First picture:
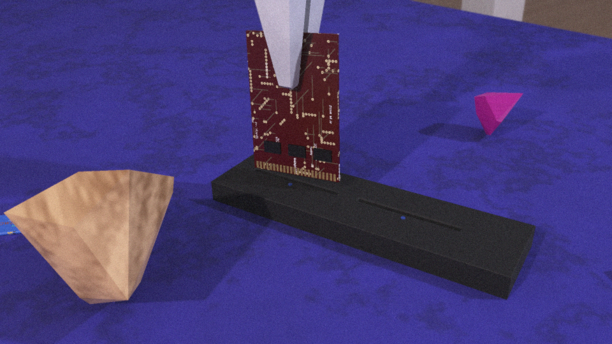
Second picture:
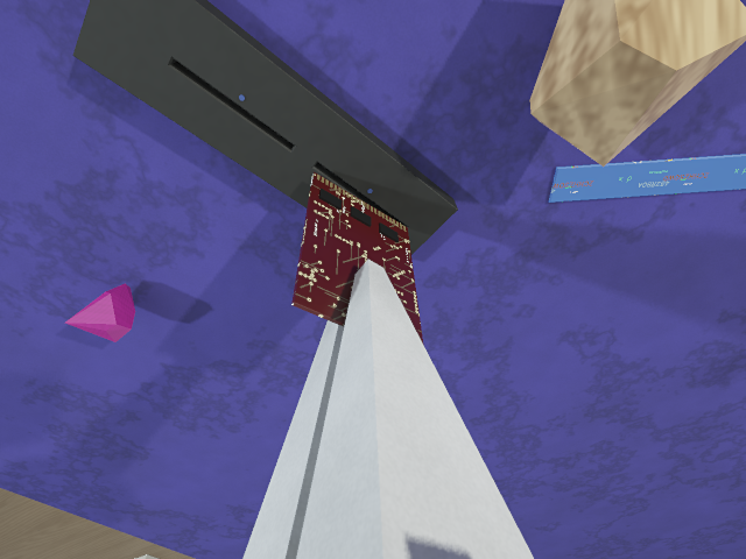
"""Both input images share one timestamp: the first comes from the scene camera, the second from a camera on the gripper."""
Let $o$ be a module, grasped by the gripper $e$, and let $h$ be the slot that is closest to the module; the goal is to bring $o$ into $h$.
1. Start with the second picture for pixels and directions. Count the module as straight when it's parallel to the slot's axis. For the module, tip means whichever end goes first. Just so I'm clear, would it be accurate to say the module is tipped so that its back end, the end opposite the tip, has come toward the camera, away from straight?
No
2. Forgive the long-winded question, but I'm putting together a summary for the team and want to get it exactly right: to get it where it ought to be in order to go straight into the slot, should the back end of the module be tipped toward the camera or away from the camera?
Toward
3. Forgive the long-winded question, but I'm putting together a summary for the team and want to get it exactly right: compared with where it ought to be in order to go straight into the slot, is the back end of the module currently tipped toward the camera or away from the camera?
Away
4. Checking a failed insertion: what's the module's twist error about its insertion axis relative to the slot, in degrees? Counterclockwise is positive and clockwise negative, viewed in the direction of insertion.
3°
